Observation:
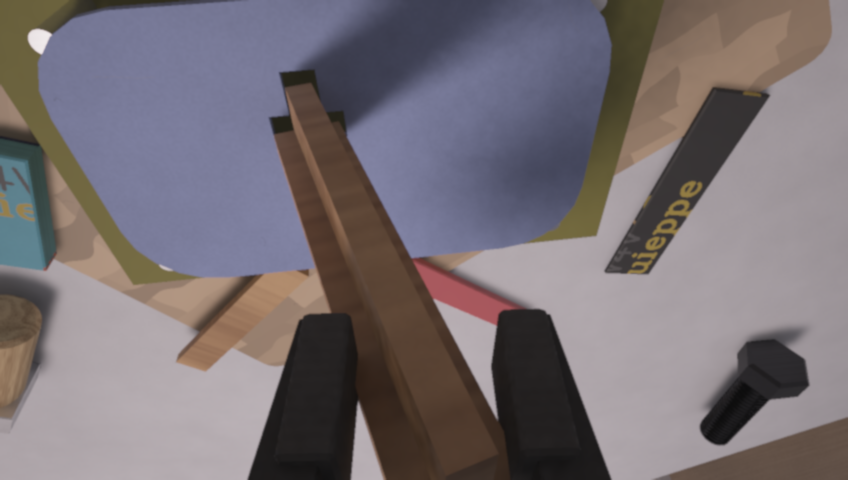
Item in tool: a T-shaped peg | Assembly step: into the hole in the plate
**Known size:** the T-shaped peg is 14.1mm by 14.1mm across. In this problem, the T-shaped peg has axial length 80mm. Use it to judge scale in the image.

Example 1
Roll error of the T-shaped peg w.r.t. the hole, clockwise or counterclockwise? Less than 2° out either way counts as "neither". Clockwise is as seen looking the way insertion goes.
neither
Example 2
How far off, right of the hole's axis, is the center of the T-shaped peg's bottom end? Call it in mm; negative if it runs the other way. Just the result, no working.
0.2
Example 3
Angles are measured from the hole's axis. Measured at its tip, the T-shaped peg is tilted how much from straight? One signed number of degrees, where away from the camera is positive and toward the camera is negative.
+4°
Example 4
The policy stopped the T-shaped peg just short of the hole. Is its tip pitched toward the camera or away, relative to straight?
Its tip is pitched away from the camera.
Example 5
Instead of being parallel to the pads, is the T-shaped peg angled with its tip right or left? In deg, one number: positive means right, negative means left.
-21
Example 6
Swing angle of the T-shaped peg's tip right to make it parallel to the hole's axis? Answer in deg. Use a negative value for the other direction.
14
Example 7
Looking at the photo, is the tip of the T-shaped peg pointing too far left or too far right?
It's pointing too far left.
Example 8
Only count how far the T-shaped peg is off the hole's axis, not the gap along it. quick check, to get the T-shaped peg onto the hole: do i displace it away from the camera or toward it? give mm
toward the camera, 0.7 mm
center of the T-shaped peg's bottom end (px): [304, 116]
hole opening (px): [304, 106]
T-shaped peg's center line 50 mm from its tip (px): [376, 281]
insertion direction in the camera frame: [-0.12, -0.68, 0.72]
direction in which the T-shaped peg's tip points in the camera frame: [-0.37, -0.63, 0.68]
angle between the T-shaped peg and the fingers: 21°
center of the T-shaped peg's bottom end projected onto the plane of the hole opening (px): [305, 110]
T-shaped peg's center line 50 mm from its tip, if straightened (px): [282, 299]
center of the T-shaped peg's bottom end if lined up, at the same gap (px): [303, 113]
